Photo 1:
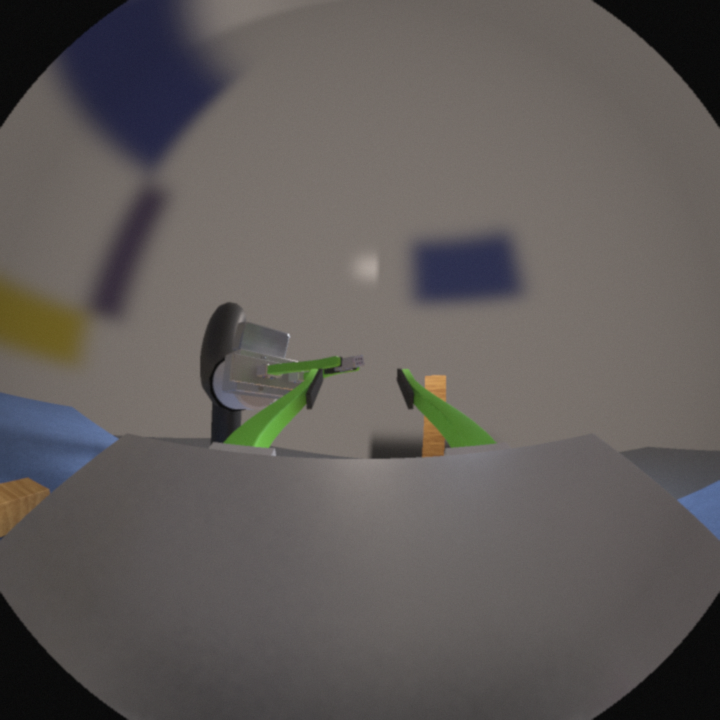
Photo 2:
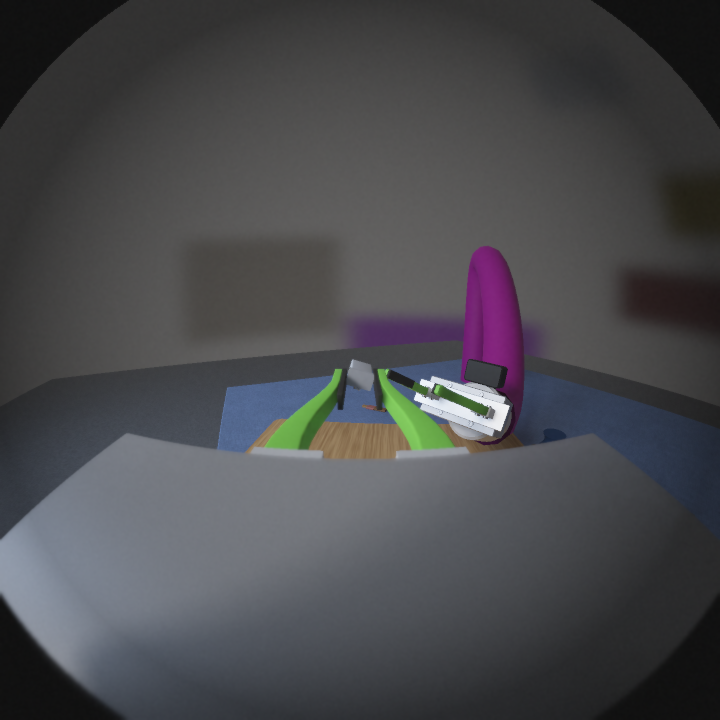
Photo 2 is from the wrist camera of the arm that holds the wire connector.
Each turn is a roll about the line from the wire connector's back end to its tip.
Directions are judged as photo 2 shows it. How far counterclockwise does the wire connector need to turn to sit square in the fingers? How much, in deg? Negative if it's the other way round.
17
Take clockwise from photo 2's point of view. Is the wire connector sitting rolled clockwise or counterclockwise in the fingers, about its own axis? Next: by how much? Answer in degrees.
Clockwise, 17 degrees
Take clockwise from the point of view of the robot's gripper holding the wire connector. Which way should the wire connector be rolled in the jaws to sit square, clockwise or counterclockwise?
Counterclockwise
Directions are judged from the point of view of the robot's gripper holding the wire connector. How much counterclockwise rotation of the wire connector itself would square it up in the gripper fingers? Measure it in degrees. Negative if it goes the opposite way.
17
